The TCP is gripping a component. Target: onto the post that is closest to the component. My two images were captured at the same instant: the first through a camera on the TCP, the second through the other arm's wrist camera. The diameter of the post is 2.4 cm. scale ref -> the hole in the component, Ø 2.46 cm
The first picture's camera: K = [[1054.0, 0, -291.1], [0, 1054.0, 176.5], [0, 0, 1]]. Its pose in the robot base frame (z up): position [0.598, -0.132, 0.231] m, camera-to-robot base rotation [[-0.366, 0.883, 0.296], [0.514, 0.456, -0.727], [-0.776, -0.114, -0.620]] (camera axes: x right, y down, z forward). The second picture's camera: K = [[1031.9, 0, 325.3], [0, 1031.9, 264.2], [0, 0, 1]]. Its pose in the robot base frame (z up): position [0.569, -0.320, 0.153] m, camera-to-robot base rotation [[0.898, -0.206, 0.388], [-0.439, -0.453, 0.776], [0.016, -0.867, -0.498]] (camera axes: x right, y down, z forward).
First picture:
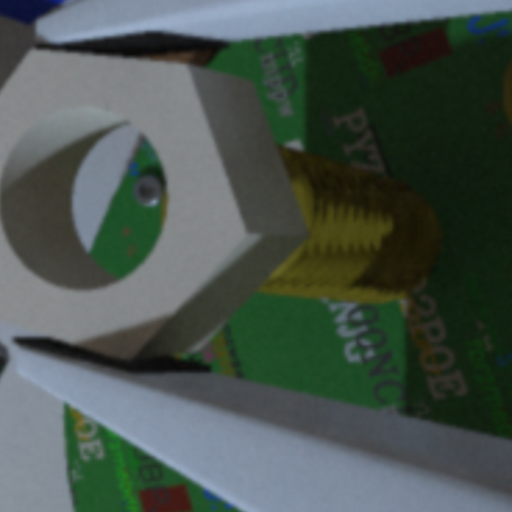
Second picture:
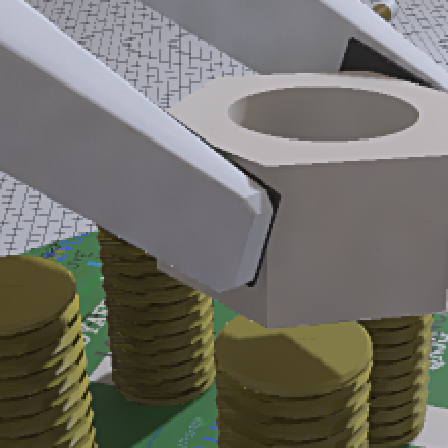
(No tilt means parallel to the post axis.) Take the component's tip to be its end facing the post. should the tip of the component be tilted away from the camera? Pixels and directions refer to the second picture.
yes
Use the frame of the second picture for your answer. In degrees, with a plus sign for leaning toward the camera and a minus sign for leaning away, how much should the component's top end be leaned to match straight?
+5°
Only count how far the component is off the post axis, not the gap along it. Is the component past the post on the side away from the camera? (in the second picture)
No
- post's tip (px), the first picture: [230, 211]
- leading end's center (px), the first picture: [149, 202]
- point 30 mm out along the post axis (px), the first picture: [126, 190]
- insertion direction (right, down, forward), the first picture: [0.78, 0.11, 0.62]
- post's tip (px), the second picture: [293, 341]
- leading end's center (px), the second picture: [321, 256]
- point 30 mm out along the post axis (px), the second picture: [293, 151]
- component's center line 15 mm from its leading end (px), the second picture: [322, 151]
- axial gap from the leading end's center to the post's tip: 15.7 mm
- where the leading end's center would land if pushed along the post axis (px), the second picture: [319, 351]
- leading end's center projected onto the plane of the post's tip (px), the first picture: [201, 212]
